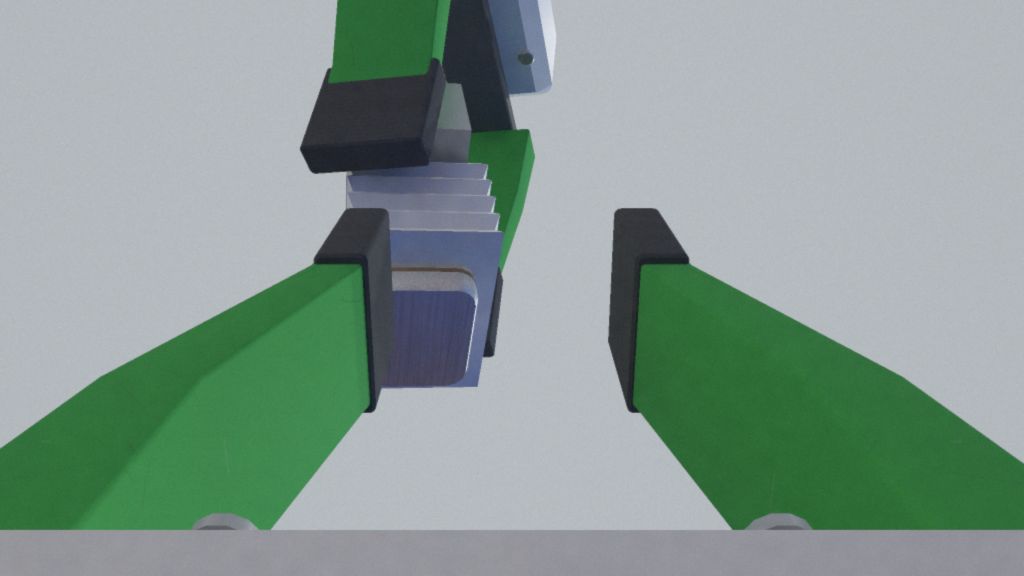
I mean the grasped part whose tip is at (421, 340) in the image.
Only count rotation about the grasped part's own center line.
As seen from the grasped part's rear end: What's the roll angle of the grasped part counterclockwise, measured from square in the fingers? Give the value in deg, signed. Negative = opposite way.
+20
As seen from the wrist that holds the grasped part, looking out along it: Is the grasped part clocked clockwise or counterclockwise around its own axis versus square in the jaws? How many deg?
20° counterclockwise
